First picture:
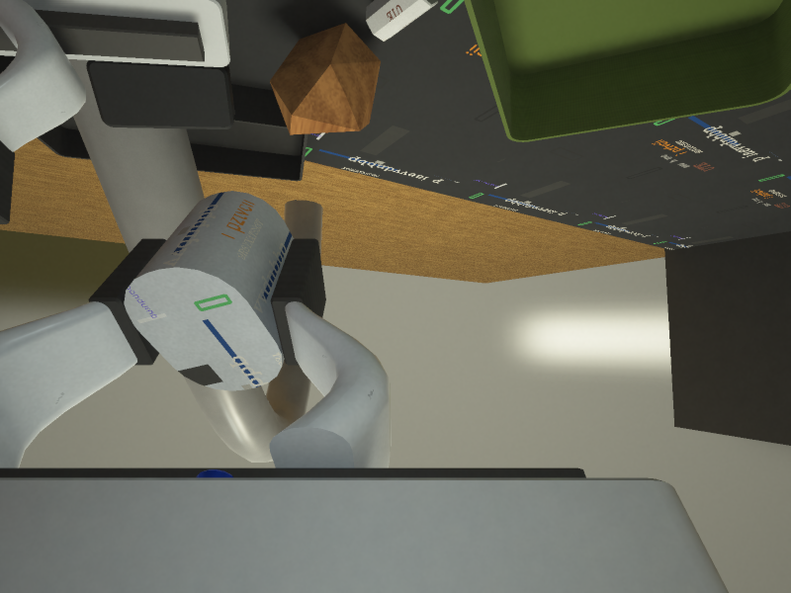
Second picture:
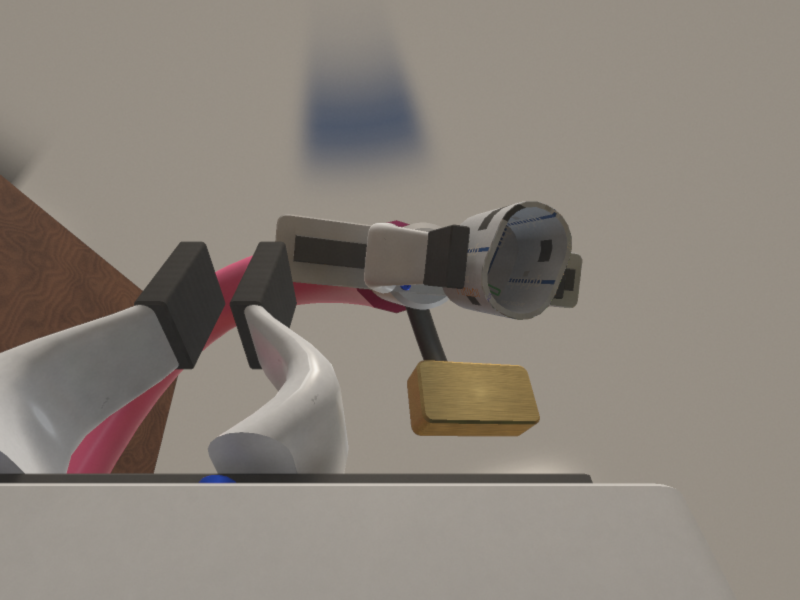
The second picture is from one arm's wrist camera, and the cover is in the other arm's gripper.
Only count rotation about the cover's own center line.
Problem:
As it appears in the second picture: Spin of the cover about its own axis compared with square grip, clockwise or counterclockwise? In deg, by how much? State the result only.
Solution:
18 deg clockwise

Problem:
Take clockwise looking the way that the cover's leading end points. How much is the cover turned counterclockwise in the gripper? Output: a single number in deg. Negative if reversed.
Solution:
18

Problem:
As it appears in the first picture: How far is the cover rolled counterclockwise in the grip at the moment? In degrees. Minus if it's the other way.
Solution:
18
